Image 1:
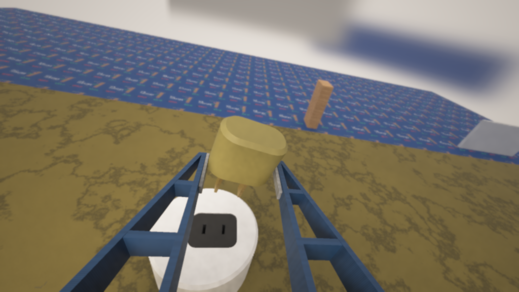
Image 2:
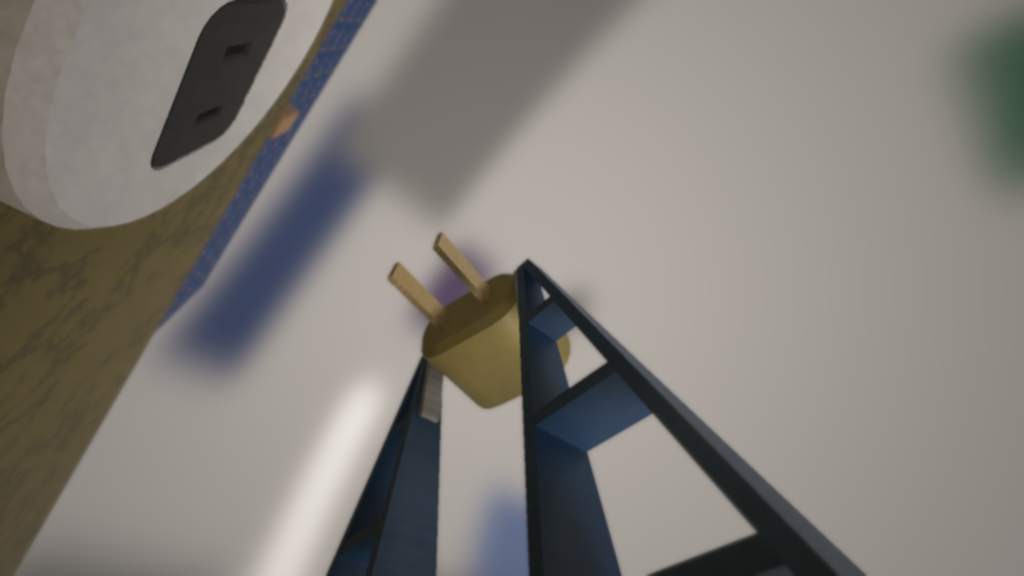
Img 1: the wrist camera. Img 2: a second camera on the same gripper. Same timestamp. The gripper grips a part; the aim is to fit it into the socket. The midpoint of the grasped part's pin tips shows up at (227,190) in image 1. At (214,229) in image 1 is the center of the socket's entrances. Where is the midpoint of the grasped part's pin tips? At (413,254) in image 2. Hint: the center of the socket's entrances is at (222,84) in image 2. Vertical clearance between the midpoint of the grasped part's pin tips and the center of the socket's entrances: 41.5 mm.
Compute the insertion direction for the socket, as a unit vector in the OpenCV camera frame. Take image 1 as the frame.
[-0.19, 0.80, 0.57]

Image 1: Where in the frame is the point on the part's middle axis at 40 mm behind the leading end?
(255,135)

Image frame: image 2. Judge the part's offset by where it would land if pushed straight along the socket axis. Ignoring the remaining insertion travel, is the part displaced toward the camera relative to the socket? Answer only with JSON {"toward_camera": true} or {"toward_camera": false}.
{"toward_camera": false}

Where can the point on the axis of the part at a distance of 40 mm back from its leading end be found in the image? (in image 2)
(519,366)

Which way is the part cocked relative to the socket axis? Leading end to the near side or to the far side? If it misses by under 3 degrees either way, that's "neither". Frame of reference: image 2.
neither

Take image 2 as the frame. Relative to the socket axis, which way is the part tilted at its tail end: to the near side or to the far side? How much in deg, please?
far side, 1.5 degrees

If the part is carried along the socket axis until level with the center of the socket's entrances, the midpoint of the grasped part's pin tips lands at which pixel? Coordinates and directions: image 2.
(203,113)

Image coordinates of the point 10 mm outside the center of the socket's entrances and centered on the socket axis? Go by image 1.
(214,220)

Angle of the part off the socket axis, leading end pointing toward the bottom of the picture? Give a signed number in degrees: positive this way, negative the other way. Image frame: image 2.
-12.9

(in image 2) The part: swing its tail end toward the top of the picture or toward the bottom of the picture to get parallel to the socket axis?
up

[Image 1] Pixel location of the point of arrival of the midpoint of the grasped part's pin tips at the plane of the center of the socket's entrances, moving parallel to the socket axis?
(221,232)

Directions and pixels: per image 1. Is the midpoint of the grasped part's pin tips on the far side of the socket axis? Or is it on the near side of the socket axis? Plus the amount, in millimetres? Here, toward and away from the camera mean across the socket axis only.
near side, 2.2 mm

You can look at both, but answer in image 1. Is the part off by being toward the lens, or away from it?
Toward the lens, 2.2 mm.
